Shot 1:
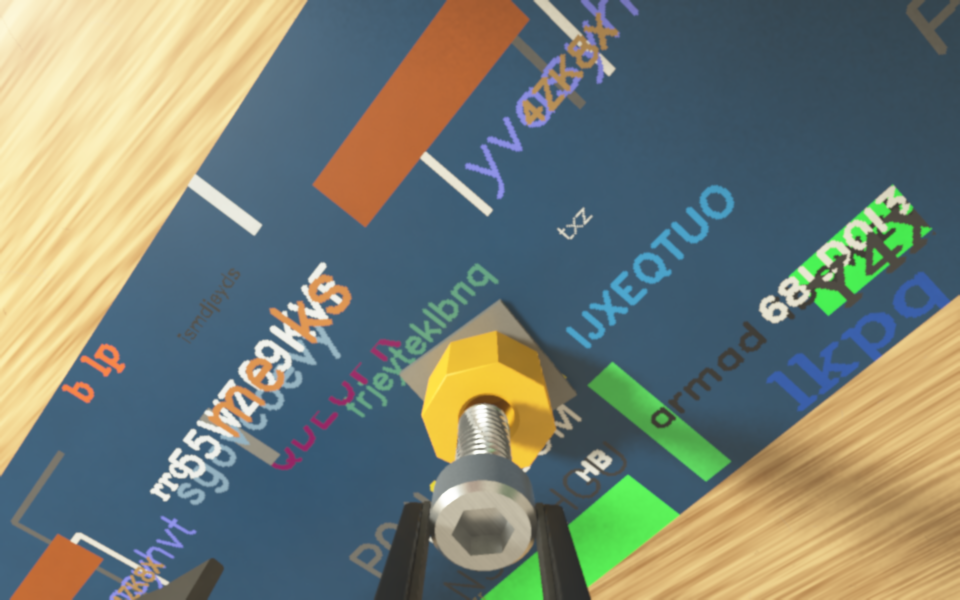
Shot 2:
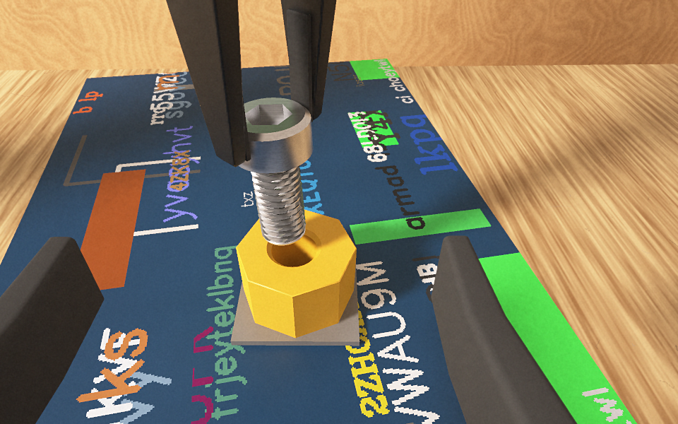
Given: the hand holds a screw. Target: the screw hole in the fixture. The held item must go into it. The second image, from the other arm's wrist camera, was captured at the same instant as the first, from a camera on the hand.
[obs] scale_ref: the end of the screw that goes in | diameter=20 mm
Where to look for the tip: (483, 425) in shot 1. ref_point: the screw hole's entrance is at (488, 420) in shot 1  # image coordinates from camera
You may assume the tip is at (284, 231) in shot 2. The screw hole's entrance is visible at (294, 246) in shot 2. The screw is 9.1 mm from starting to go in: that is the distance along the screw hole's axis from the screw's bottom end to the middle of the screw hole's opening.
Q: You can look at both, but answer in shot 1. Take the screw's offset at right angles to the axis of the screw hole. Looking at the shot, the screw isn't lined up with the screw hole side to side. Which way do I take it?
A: Right
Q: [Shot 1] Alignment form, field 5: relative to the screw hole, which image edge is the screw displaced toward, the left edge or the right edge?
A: Left edge
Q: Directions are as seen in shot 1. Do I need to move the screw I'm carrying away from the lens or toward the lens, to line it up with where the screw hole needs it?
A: I need to move it away from the lens.
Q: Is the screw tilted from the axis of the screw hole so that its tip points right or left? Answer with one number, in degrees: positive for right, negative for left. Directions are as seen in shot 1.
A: 0
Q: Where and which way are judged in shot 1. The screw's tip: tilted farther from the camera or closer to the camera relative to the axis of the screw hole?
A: farther
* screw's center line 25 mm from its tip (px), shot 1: (483, 463)
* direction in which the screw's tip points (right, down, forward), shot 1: [0.02, -0.30, 0.95]
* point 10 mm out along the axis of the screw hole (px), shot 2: (293, 230)
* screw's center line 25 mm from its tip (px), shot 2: (277, 186)
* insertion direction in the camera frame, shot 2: [-0.02, 0.74, 0.67]
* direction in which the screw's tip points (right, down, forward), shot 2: [0.02, 0.77, 0.64]
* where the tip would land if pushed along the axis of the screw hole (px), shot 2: (285, 245)
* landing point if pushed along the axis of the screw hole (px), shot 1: (483, 412)
